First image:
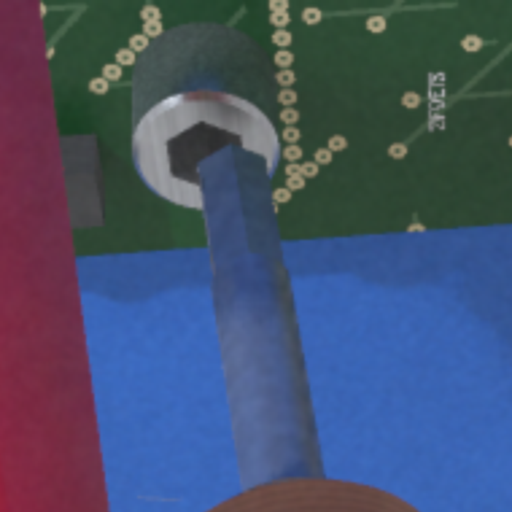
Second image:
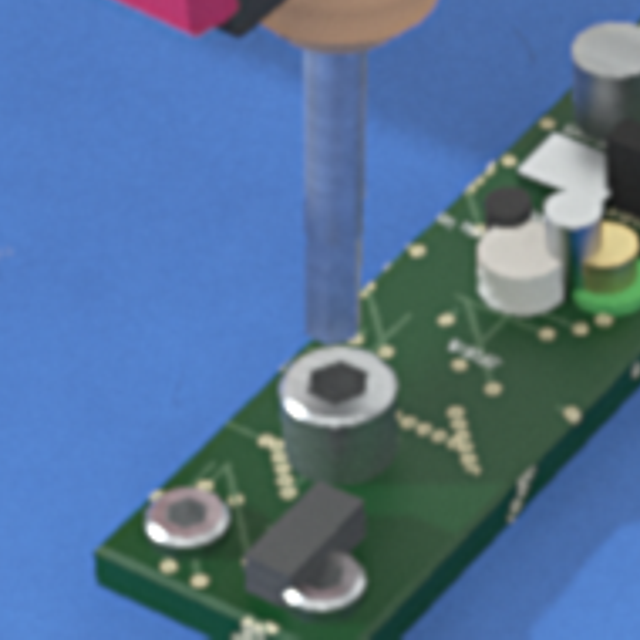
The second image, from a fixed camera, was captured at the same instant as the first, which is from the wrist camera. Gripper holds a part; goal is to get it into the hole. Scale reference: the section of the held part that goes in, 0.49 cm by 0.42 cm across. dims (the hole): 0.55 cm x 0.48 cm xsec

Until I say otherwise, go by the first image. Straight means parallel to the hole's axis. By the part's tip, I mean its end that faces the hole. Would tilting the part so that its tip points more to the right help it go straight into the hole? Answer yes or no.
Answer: yes
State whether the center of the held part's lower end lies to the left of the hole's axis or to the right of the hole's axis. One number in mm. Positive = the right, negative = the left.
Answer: 2
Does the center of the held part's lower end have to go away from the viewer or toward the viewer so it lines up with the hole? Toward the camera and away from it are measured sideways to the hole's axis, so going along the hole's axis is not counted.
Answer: Away
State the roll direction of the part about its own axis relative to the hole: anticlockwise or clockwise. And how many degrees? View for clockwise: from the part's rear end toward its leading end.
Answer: Clockwise, 3.1 degrees
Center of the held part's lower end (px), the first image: [232, 171]
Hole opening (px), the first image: [205, 156]
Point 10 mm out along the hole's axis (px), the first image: [208, 267]
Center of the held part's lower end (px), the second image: [332, 330]
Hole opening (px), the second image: [337, 382]
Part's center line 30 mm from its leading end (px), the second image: [336, 20]
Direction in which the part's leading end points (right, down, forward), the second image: [-0.01, 0.89, 0.46]
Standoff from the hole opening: 3 mm
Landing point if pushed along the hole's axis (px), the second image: [334, 363]
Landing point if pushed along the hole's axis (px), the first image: [230, 133]
